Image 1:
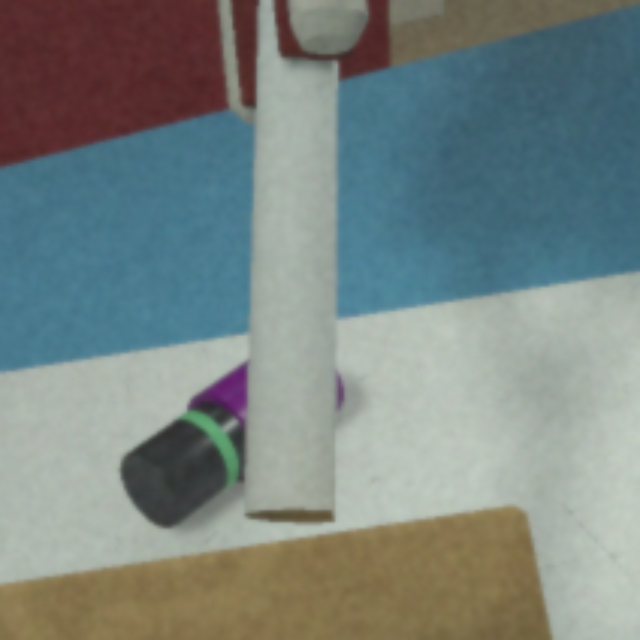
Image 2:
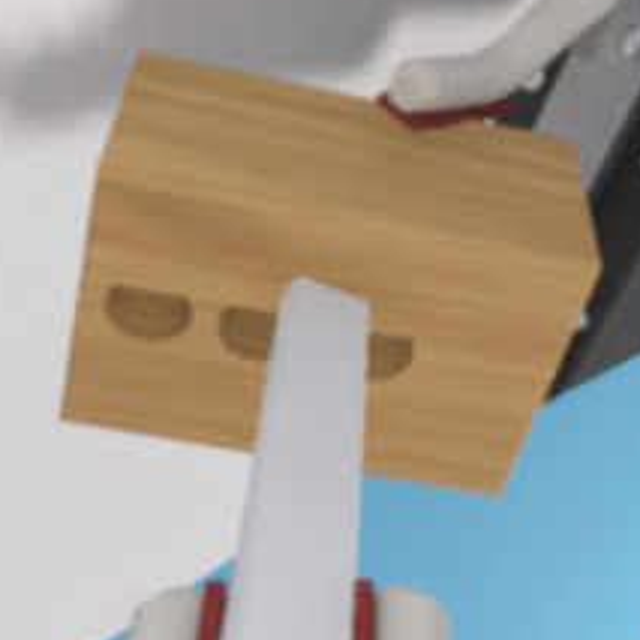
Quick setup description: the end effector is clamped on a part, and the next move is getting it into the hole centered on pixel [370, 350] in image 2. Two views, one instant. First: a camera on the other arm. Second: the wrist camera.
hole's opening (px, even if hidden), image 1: (223, 559)
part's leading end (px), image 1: (301, 516)
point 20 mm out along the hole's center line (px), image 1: (194, 340)
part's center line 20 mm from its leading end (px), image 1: (303, 318)
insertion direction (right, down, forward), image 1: [0.15, 0.95, -0.27]
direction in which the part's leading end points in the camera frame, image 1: [-0.02, 0.94, -0.33]
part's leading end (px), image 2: (324, 309)
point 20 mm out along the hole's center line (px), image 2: (367, 473)
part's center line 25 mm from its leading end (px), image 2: (309, 438)
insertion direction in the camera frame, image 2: [0.01, -0.51, 0.86]
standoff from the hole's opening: 3 mm
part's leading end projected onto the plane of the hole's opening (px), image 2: (325, 292)
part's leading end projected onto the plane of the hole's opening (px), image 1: (305, 548)
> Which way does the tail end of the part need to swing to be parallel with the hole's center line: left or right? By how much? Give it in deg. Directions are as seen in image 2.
1° right
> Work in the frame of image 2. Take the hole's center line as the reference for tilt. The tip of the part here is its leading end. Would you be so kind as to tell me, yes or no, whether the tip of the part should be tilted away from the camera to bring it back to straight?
No
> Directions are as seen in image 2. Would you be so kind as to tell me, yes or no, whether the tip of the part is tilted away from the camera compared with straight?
Yes
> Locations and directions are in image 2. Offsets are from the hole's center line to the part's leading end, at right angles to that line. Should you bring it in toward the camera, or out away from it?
Out away from it
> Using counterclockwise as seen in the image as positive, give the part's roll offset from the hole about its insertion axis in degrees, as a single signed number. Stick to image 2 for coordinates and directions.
-10
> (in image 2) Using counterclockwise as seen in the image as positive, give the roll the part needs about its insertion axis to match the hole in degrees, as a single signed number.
10
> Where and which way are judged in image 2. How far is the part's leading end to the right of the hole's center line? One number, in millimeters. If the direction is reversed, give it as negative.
-6
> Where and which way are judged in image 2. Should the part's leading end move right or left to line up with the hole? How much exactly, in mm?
6 mm right
